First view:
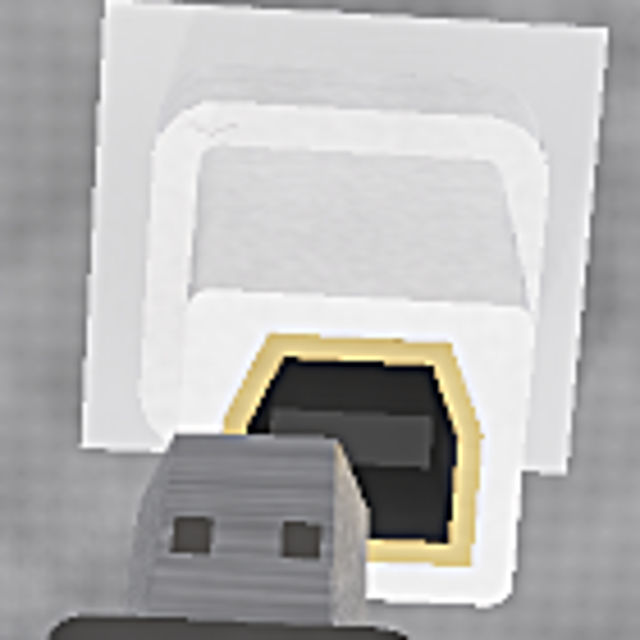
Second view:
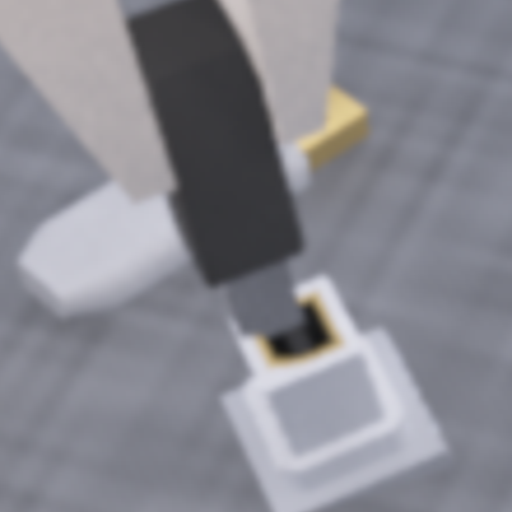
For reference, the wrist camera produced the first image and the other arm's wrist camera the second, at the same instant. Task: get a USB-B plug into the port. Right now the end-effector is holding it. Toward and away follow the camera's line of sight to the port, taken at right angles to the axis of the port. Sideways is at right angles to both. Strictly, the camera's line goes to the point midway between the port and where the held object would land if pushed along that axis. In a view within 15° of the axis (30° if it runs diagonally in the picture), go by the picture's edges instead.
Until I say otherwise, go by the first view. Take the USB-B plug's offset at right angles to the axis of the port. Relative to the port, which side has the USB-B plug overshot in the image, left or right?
Left
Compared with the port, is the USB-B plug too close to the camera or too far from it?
Too close
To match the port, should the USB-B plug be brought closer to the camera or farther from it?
Farther
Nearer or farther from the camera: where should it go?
farther
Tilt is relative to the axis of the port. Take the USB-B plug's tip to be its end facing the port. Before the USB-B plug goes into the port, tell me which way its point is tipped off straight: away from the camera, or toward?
Toward
